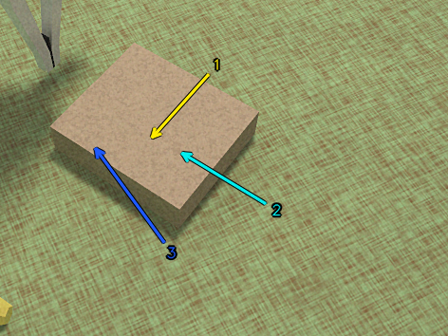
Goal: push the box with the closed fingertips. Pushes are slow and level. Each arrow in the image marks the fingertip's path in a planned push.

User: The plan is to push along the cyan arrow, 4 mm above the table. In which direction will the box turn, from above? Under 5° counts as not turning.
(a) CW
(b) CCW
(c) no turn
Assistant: c
